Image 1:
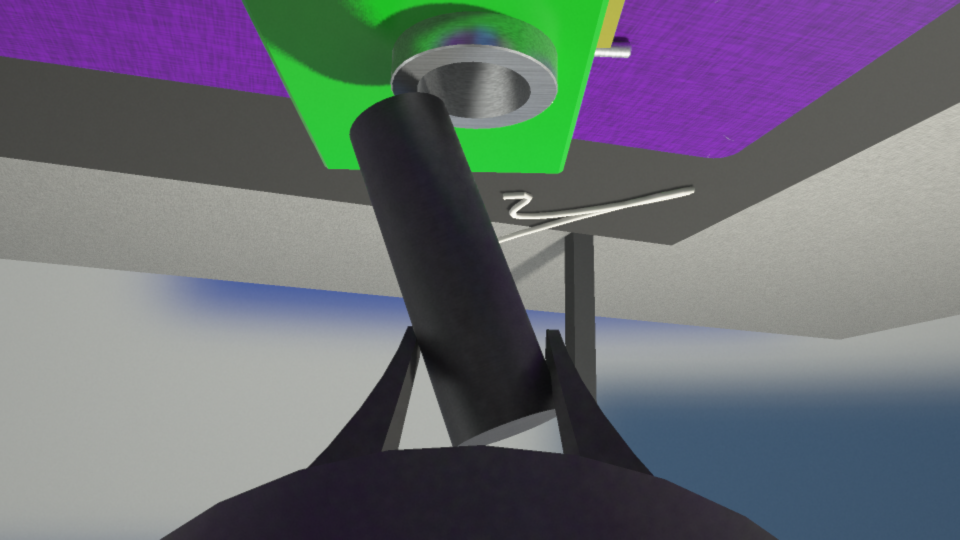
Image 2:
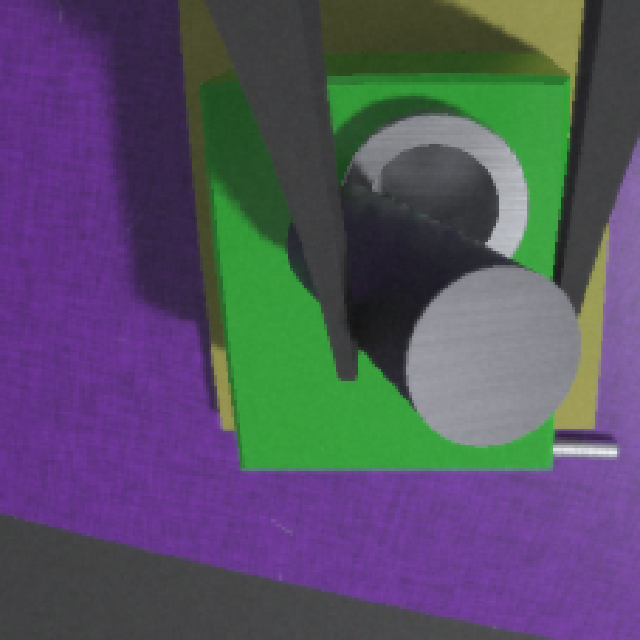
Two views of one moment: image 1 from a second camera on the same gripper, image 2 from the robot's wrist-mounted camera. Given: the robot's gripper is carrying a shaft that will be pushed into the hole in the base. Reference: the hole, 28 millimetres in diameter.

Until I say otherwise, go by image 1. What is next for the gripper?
Tilt the shaft's back end 20° left and 6° away from the camera, pivoting on its tip. Move the shaft 18.4 mm right and 7.6 mm towards the camera. Then push it straight in.
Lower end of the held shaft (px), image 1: (398,124)
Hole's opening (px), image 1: (474,92)
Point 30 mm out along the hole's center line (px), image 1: (470,206)
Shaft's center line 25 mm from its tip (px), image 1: (429,209)
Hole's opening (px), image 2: (434,206)
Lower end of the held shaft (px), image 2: (345,242)
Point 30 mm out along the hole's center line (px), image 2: (431,246)
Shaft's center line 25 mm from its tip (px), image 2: (378,267)
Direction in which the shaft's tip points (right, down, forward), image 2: [-0.35, -0.43, 0.83]
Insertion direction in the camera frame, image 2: [0.00, -0.53, 0.85]
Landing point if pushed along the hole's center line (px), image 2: (348,234)
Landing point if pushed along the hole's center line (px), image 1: (399,102)
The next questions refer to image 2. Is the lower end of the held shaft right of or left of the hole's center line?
Left
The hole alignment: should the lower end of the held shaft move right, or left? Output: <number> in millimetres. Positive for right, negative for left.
16.9
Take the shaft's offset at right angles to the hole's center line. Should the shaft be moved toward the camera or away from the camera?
toward the camera
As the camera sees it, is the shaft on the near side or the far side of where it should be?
the far side
